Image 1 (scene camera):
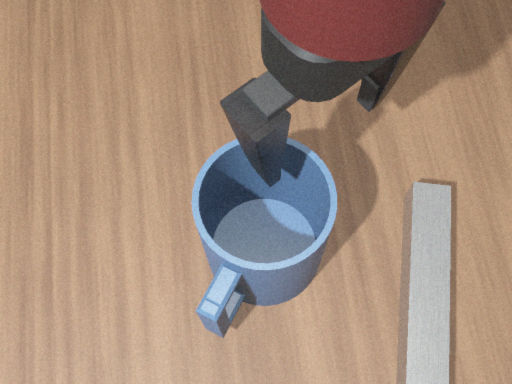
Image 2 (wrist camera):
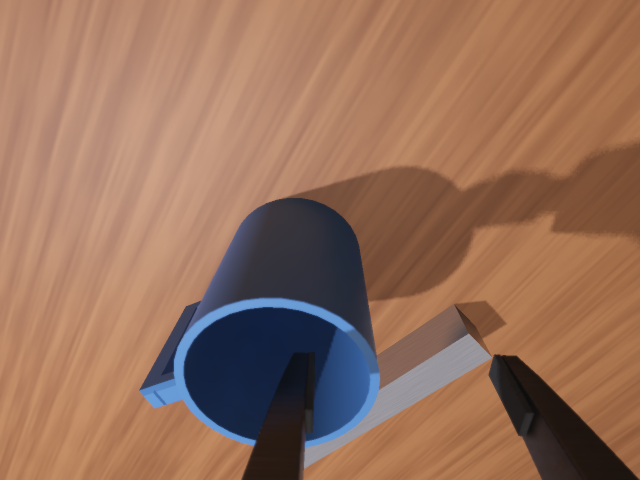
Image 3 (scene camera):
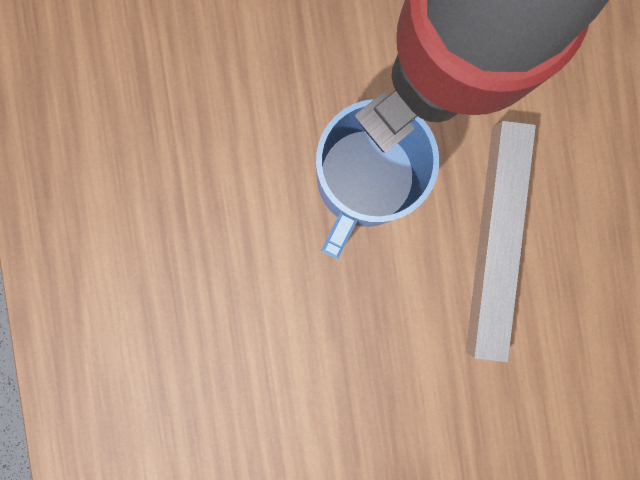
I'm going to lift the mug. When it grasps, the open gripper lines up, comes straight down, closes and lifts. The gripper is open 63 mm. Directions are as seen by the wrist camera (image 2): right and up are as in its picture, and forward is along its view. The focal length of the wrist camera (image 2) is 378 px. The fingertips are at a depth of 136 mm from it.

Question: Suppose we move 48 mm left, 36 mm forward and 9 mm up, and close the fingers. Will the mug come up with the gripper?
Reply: No

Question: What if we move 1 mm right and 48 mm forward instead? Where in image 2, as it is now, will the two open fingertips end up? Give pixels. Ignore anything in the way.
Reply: [319, 330] and [448, 331]

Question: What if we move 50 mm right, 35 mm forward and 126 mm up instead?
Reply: [425, 60] and [565, 60]

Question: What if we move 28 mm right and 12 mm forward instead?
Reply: [386, 351] and [548, 353]

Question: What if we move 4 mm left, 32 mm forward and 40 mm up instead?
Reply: [308, 249] and [449, 250]
